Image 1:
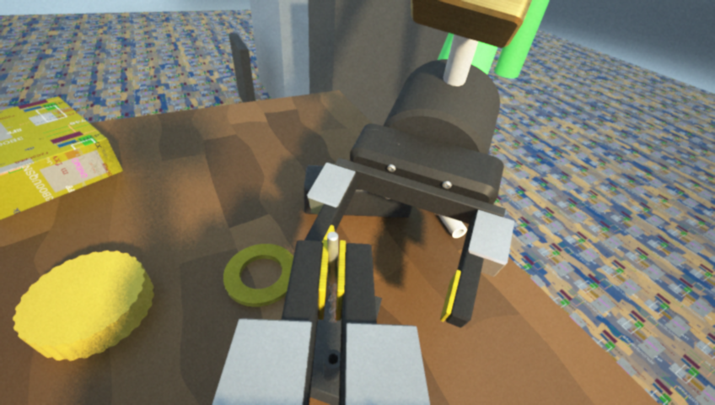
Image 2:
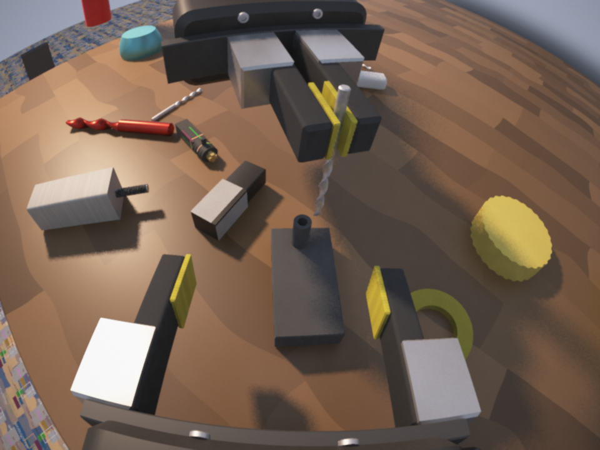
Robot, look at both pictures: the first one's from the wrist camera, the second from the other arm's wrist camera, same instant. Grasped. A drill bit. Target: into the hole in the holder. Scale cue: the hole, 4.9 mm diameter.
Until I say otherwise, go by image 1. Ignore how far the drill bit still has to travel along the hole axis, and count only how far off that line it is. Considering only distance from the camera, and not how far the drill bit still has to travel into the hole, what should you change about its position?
Move it closer to the camera
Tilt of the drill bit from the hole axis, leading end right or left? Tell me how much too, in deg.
2° right
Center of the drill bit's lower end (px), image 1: [332, 321]
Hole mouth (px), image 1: [333, 358]
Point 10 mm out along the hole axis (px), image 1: [333, 349]
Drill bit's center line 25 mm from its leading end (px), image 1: [332, 291]
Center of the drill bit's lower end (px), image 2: [316, 214]
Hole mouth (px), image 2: [302, 221]
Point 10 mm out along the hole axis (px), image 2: [304, 208]
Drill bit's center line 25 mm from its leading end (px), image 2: [326, 170]
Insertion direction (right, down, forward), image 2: [-0.09, 0.61, 0.79]
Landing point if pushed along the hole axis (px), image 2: [312, 237]
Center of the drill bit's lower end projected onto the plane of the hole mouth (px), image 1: [331, 338]
